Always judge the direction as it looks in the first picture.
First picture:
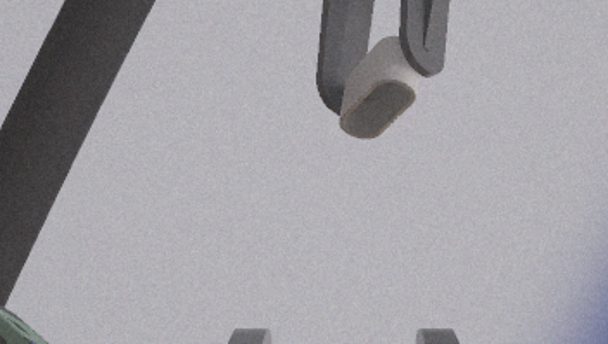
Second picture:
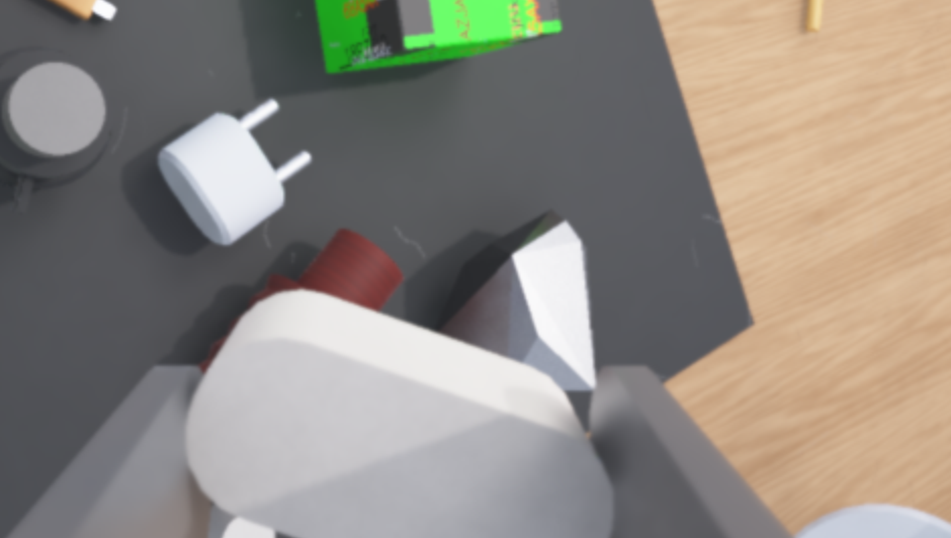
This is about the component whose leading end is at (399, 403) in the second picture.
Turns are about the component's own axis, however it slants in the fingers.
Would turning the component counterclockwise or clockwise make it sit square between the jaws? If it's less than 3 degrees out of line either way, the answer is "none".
Clockwise
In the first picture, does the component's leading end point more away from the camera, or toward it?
Toward
